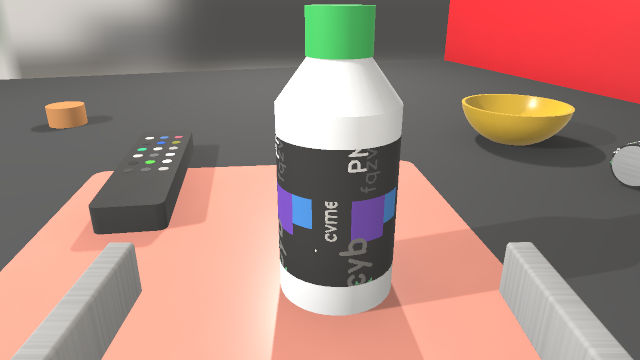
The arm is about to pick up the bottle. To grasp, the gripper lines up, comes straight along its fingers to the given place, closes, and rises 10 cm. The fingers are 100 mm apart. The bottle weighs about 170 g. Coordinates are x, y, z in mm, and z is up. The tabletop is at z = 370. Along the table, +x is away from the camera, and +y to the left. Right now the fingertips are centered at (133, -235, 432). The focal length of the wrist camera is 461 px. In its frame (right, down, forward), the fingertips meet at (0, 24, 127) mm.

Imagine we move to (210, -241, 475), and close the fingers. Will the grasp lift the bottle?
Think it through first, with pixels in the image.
Open fingertips: (208, 67) and (460, 67)
Their height above the table: 105 mm
Way in: clear.
The fingers overlap it by 13 mm from their tips.
They meet a corner or a slope.
That's too steep for friction to hold.
Answer: No

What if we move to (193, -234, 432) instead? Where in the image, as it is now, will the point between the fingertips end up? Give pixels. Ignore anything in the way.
(316, 184)
